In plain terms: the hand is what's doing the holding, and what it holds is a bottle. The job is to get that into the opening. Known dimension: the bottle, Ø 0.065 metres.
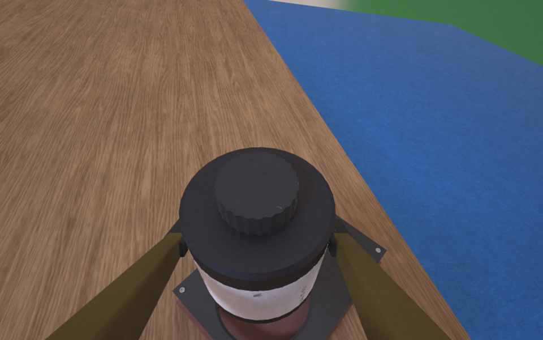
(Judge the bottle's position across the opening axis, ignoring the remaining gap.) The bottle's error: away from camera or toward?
Toward the camera.
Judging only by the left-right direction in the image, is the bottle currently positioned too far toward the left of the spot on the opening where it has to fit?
Yes
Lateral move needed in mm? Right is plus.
1.4 mm
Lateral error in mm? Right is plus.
-1.4 mm
